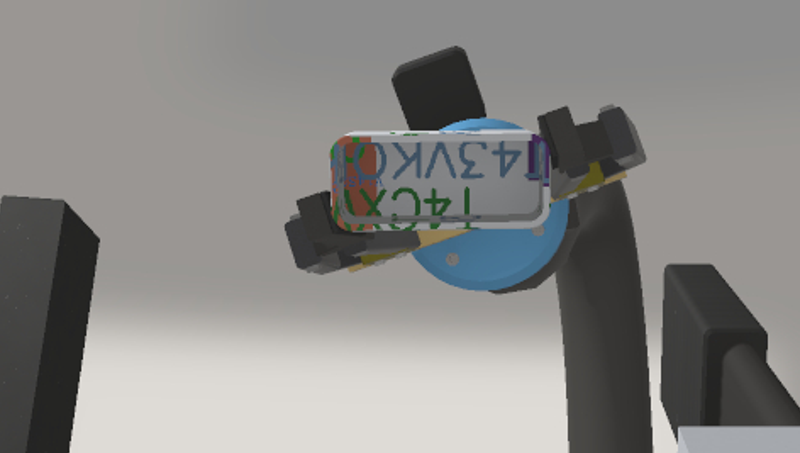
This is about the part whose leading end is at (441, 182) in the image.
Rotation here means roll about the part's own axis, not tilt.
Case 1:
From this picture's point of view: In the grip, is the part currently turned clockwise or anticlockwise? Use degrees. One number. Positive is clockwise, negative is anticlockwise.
+19
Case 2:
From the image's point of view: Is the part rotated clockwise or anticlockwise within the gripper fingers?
clockwise
